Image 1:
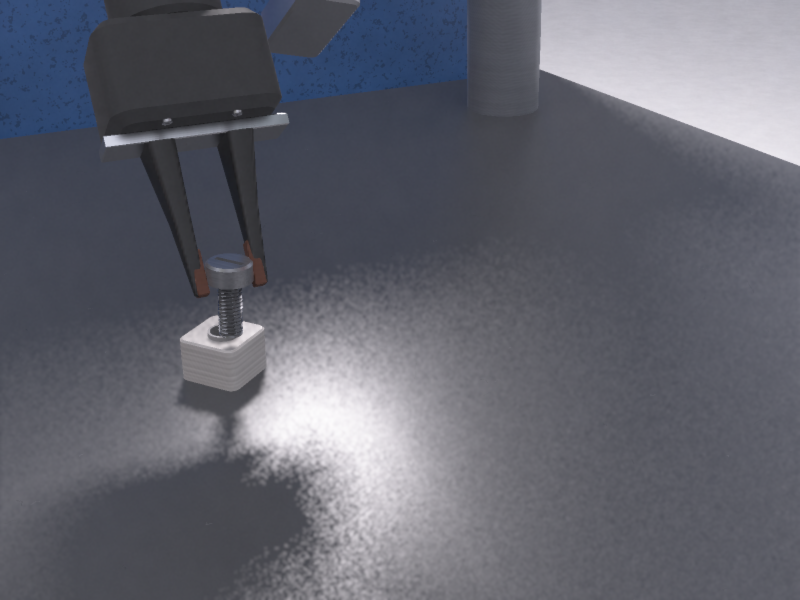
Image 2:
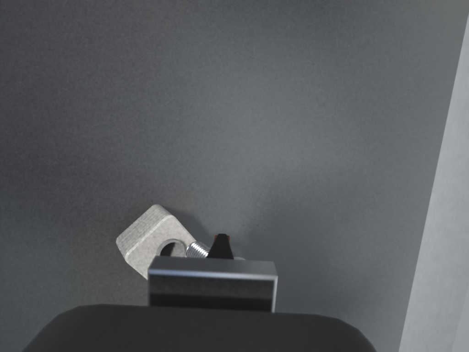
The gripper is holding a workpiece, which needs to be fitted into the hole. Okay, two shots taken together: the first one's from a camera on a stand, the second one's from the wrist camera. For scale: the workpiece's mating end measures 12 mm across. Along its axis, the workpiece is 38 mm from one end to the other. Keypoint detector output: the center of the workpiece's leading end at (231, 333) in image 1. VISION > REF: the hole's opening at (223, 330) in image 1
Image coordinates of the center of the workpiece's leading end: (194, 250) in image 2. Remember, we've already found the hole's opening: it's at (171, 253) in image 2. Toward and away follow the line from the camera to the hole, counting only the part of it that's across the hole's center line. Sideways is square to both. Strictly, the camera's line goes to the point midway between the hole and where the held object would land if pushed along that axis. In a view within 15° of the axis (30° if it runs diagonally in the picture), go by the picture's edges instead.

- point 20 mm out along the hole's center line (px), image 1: (220, 294)
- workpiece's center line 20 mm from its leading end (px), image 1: (230, 296)
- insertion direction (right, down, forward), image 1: [0.00, 0.90, 0.43]
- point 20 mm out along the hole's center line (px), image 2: (187, 270)
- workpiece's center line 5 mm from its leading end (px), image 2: (198, 254)
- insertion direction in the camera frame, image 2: [-0.56, -0.20, 0.80]
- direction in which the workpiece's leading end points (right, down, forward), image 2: [-0.55, -0.15, 0.82]
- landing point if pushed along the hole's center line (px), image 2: (192, 248)
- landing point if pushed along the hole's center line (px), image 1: (231, 340)

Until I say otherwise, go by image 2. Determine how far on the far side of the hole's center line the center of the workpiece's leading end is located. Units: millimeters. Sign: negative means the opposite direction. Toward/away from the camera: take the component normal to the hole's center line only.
+7

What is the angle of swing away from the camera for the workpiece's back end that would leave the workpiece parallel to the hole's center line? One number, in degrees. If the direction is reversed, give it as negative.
+3

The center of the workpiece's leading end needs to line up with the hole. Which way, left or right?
left

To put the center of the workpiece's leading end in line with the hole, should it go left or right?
left

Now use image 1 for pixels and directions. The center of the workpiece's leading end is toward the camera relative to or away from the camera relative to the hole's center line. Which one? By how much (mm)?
toward, 12 mm

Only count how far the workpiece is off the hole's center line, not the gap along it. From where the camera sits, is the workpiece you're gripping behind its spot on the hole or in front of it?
In front
